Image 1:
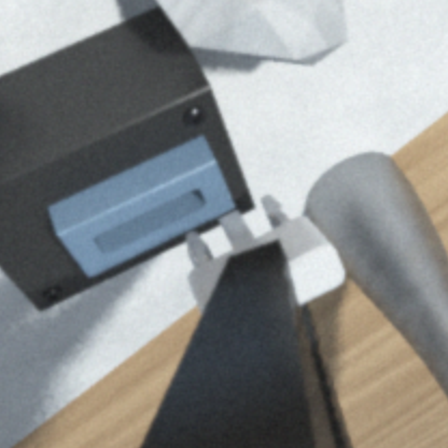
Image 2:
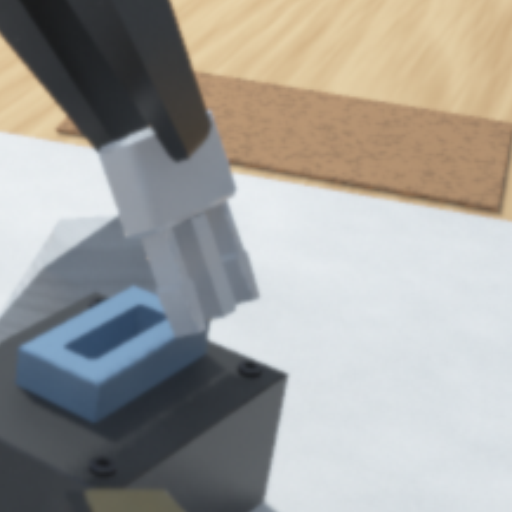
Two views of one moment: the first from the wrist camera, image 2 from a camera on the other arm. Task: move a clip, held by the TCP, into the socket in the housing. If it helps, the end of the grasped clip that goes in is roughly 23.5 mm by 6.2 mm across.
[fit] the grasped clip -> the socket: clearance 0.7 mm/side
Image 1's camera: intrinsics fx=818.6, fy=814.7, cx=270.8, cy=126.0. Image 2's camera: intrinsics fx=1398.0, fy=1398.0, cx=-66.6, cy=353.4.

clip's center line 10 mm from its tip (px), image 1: (242, 241)
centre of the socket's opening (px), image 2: (117, 331)
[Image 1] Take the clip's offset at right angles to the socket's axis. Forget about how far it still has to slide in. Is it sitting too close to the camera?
No
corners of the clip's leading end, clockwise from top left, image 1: (185, 234), (269, 193), (279, 216), (195, 257)
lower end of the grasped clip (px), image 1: (232, 225)
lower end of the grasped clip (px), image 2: (218, 316)
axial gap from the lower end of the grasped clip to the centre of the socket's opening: 2 mm
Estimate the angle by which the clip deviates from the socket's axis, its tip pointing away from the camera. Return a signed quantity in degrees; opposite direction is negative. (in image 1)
+31
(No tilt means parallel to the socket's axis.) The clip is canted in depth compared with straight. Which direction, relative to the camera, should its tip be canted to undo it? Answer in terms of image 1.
Toward the camera
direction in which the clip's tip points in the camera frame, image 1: [-0.25, -0.24, 0.94]
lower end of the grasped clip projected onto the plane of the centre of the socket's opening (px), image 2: (217, 325)
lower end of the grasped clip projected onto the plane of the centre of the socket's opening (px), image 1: (229, 219)
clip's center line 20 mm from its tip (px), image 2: (184, 217)
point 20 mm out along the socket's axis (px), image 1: (181, 295)
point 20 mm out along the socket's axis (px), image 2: (128, 234)
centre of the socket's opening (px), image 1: (151, 221)
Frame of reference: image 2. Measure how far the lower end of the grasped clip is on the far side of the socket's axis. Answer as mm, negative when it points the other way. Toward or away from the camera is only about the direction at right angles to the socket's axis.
+7
